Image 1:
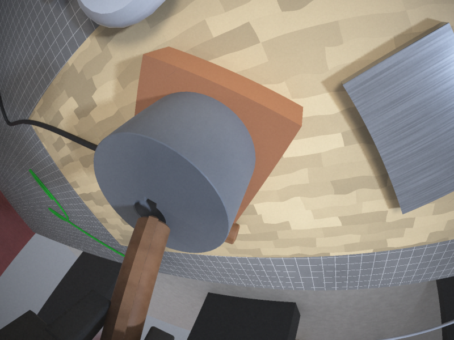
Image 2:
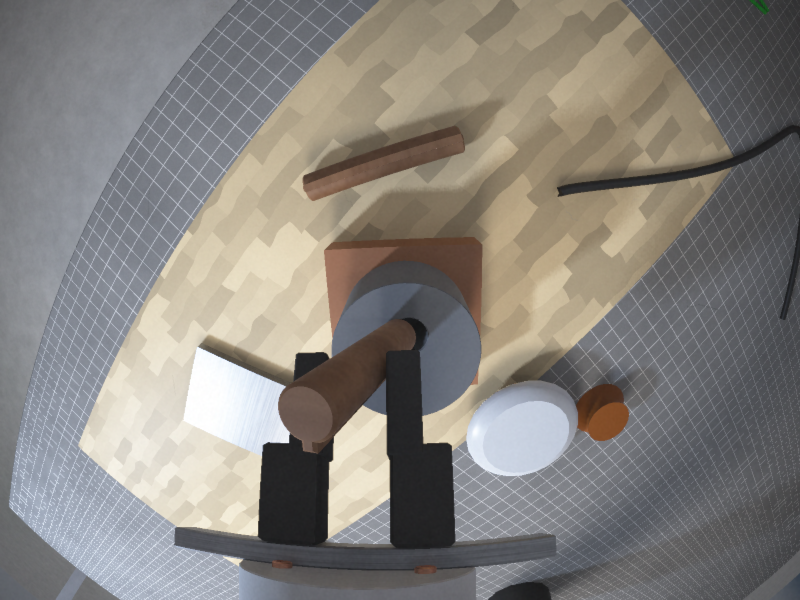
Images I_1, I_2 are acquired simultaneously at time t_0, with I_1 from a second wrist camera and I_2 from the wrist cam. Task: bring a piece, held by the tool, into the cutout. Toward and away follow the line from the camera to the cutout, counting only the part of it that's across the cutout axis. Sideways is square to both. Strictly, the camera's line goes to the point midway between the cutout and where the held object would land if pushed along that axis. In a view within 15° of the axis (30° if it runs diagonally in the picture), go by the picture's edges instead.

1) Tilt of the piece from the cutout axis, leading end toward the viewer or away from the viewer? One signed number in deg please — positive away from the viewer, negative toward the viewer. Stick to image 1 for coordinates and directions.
-8
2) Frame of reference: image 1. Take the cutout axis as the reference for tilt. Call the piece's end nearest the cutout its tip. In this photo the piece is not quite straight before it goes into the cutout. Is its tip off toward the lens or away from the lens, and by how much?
Toward the lens, 8°
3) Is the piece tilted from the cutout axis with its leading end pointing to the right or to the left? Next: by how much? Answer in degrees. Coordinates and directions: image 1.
15° left
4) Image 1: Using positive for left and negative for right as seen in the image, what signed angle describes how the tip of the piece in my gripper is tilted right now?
15°
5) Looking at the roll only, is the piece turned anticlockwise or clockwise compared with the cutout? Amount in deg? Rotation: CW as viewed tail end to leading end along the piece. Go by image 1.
0°
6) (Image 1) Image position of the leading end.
(154, 223)
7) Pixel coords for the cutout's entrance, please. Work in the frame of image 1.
(148, 214)
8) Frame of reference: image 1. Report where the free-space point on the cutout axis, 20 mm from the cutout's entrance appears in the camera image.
(122, 251)
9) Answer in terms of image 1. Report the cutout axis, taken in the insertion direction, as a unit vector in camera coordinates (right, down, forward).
[0.34, -0.60, 0.73]
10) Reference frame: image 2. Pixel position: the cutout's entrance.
(408, 336)
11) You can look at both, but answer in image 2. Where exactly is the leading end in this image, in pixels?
(398, 336)
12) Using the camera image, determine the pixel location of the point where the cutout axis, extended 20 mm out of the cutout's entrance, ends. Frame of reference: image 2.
(409, 358)
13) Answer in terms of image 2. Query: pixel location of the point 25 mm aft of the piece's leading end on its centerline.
(380, 351)
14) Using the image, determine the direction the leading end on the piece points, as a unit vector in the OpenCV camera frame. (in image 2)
[0.27, -0.14, 0.95]
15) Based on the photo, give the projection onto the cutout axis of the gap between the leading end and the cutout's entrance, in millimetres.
2.0
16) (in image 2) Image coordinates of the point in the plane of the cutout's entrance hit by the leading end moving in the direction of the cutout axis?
(398, 334)
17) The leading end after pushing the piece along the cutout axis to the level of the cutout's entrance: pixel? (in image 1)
(156, 220)
